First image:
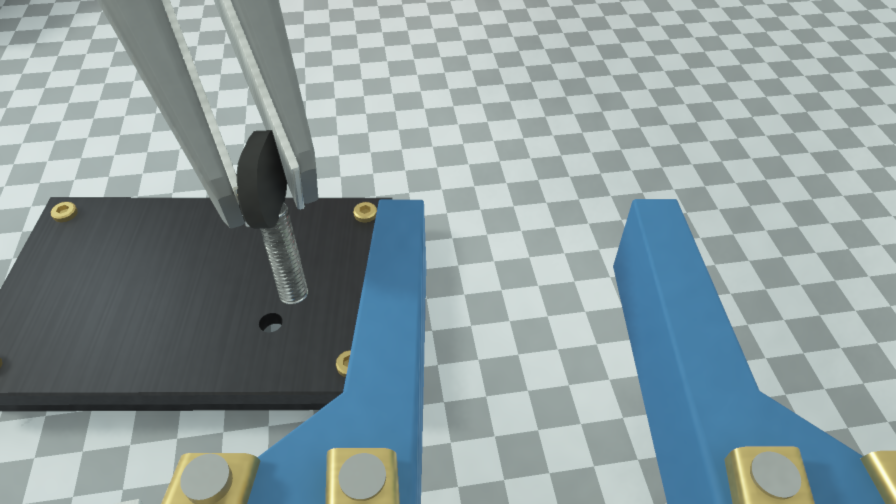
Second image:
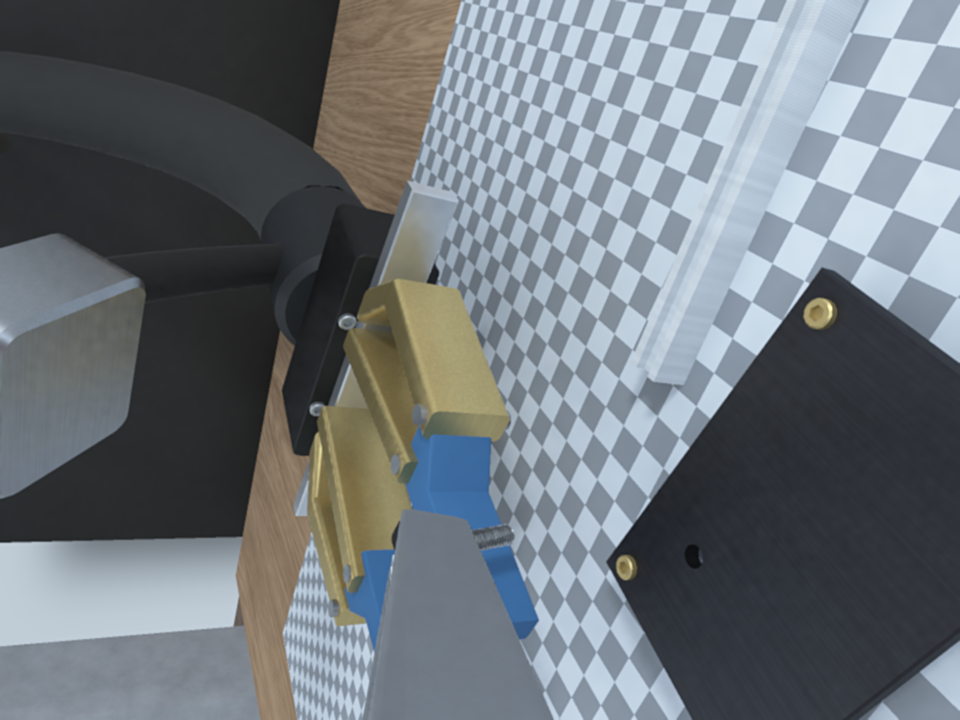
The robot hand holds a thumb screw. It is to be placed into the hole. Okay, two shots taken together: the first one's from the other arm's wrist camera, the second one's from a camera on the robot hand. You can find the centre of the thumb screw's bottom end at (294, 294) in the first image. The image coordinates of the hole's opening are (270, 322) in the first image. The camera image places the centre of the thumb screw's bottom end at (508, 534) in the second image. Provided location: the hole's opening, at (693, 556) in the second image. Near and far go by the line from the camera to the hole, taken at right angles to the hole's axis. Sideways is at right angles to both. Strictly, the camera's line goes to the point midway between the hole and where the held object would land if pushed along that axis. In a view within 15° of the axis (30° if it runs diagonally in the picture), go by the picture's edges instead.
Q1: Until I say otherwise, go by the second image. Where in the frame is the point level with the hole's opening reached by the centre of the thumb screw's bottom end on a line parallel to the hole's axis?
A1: (625, 531)
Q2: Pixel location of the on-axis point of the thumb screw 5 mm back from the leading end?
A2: (487, 538)
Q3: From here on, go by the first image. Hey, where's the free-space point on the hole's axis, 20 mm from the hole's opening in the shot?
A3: (246, 253)
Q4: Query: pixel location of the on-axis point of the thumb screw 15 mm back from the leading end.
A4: (270, 205)
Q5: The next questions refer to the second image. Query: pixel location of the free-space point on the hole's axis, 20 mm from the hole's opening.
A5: (608, 561)
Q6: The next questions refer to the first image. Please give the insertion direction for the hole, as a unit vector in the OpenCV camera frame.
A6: [-0.01, 0.65, 0.76]
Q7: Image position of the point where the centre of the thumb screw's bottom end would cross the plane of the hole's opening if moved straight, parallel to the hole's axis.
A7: (322, 394)
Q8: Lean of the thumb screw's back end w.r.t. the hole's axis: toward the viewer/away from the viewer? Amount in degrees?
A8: 11.4° away
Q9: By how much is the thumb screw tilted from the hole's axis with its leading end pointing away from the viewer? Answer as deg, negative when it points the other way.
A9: -11.4
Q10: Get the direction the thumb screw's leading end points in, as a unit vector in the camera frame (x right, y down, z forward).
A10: [0.05, 0.78, 0.62]
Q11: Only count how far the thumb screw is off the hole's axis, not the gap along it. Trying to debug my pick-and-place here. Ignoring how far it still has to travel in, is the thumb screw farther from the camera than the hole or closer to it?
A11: Closer
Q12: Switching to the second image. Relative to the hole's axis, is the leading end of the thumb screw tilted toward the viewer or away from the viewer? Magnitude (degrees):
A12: 9.2° away
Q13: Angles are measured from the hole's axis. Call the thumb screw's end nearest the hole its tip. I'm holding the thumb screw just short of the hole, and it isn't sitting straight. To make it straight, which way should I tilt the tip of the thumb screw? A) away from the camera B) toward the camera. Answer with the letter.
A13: B
